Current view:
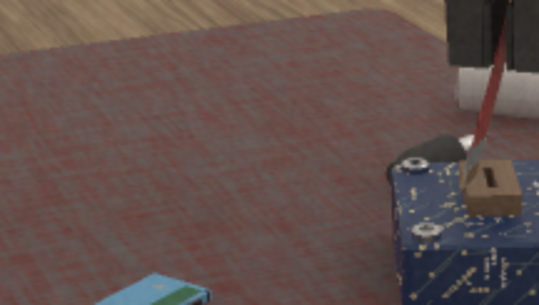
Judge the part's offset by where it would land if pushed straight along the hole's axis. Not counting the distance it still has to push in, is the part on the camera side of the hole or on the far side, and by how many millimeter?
On the camera side, 12 mm.
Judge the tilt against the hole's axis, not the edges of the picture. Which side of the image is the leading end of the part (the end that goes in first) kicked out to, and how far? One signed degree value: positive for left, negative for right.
14°
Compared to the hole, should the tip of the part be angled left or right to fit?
Right.
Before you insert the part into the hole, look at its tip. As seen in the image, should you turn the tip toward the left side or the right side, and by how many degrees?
The right side, 14 degrees
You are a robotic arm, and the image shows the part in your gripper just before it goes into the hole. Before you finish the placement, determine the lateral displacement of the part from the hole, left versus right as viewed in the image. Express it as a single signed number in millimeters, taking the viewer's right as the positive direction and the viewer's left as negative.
-5 mm
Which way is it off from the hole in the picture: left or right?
Left
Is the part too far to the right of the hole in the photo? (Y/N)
N
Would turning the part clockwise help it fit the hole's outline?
No.
